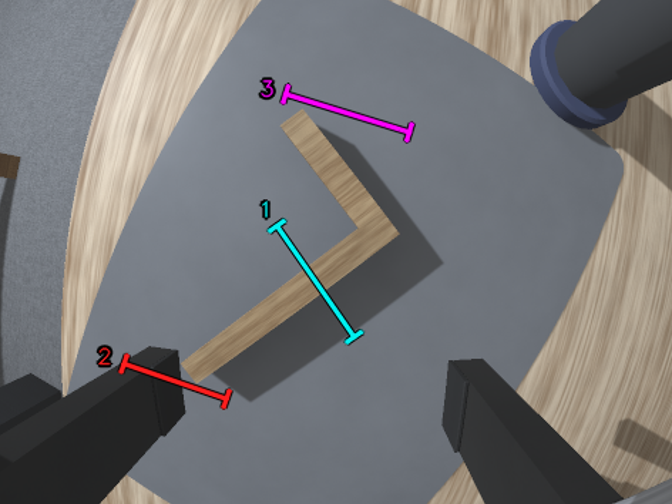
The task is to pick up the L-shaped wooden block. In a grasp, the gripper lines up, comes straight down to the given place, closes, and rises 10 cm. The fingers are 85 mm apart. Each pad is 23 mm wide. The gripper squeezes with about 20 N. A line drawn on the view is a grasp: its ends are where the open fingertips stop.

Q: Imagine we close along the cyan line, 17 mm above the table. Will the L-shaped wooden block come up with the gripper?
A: Yes
